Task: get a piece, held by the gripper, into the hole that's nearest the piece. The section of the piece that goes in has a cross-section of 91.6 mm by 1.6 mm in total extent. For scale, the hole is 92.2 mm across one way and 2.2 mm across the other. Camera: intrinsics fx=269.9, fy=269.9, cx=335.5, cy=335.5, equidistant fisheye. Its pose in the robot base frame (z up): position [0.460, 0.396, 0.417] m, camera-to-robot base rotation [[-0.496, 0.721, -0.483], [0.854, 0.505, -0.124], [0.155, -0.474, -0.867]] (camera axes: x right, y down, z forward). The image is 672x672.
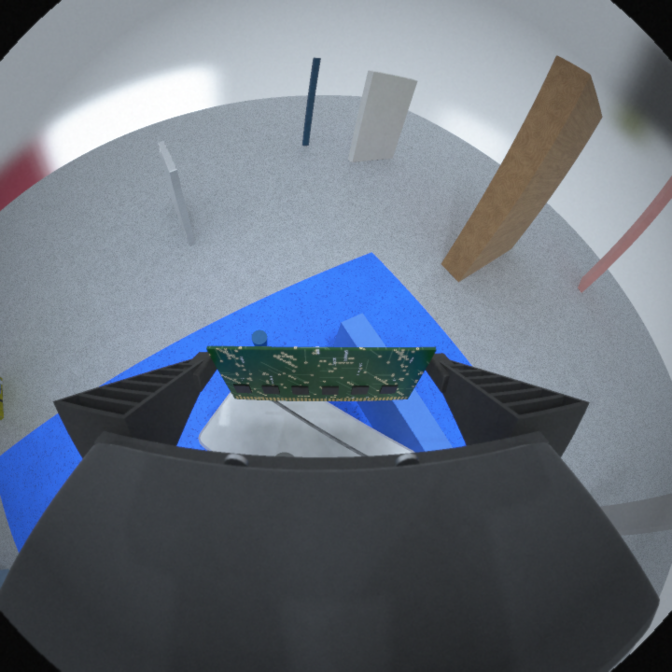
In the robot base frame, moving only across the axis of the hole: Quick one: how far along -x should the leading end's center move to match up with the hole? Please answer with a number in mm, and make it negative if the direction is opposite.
-9.4

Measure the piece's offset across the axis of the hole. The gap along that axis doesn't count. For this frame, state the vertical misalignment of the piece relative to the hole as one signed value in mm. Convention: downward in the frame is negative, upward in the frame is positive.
+8.9 mm

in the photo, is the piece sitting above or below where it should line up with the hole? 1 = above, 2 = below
1

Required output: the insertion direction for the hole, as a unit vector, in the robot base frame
[0.00, 0.00, -1.00]

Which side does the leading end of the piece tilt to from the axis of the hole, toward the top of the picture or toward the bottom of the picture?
down

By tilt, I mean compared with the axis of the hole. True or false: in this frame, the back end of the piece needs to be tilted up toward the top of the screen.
False

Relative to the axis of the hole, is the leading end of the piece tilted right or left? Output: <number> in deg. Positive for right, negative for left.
6

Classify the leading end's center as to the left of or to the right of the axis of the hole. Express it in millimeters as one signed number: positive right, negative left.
3.4

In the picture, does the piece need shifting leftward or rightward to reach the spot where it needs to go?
It needs shifting leftward.

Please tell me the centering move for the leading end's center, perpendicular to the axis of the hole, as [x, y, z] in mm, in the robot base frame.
[9.4, 1.5, 0.0]

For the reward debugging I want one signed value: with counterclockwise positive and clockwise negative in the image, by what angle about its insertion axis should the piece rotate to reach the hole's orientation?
-31°
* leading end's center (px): (321, 400)
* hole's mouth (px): (311, 424)
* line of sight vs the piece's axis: 25 degrees
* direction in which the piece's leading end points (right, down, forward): [-0.05, 0.63, 0.78]

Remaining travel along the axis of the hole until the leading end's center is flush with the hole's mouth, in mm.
Unclear when looking along the axis: roughly 17 to 34 mm. A side view would settle it.
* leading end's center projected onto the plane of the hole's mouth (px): (317, 410)
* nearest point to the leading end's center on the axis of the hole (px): (314, 416)
